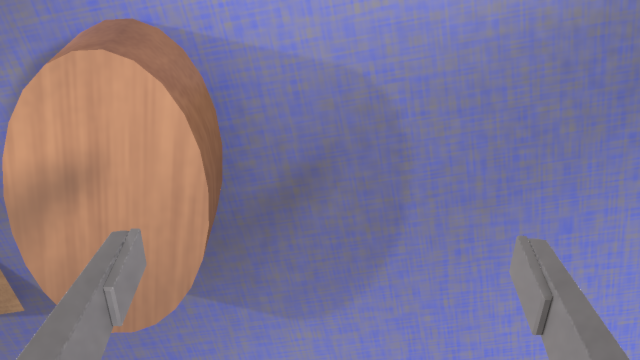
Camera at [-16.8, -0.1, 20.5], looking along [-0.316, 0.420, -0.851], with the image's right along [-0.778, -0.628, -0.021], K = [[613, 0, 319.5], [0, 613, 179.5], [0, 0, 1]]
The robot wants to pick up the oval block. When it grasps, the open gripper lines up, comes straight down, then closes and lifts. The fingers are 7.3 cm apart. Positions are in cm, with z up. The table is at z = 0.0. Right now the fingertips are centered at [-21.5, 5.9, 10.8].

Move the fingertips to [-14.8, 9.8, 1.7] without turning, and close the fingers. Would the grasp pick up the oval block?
No.

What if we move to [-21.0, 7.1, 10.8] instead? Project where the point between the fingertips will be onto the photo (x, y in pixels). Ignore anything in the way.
[271, 274]
